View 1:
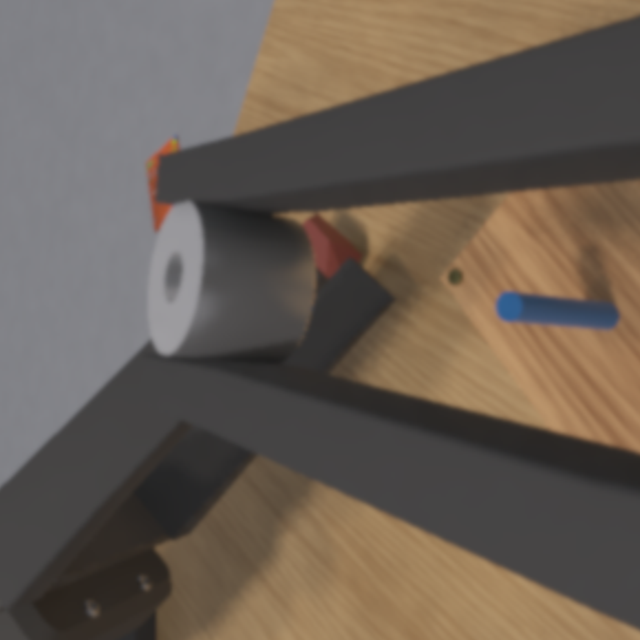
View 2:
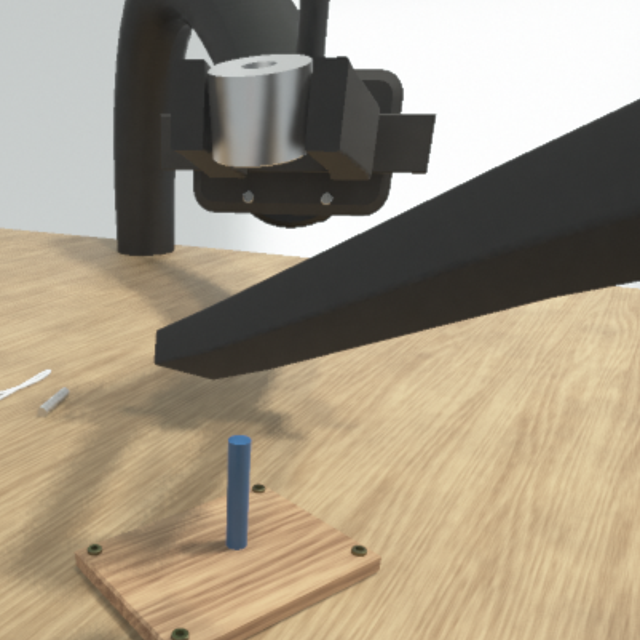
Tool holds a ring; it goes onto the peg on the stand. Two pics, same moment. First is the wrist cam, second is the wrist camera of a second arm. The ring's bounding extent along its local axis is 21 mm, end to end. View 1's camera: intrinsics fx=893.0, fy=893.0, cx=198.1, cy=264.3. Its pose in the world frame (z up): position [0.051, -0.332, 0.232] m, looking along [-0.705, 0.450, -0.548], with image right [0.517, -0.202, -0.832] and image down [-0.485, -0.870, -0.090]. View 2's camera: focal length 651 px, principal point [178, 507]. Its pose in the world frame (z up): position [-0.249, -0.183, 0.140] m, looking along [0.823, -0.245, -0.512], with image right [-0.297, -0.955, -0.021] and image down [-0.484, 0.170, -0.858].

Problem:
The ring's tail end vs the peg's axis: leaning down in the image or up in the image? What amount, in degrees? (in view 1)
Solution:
Up, 2 deg
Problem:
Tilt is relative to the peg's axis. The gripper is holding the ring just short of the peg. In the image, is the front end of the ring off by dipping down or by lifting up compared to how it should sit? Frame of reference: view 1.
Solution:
down
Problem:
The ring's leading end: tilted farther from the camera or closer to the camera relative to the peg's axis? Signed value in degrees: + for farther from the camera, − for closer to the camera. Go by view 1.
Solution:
-12
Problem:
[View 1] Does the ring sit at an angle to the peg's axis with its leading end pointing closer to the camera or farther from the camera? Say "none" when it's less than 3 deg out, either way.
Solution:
Closer
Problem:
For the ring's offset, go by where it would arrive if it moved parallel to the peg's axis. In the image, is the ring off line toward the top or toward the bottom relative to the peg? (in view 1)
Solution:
Toward the bottom
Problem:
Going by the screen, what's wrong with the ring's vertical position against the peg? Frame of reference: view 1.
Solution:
It's low
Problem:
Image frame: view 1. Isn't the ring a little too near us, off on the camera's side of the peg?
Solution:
Yes
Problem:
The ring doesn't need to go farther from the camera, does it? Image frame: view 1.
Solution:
Yes, it does.
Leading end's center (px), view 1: [279, 291]
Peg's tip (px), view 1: [508, 306]
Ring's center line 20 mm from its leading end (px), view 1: [176, 277]
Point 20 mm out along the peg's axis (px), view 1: [453, 300]
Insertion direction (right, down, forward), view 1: [0.83, 0.09, 0.55]
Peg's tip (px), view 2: [239, 439]
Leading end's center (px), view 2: [260, 152]
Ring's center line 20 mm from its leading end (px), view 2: [259, 67]
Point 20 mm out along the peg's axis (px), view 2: [241, 381]
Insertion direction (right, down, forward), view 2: [0.02, 0.86, 0.51]
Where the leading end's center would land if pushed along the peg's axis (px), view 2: [250, 423]
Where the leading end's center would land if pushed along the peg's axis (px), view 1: [557, 317]
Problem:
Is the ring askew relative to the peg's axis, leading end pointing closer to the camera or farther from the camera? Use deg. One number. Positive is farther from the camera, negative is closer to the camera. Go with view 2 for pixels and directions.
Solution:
12
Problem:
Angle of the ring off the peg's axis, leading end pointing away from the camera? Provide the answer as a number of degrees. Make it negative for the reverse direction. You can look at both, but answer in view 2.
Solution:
12
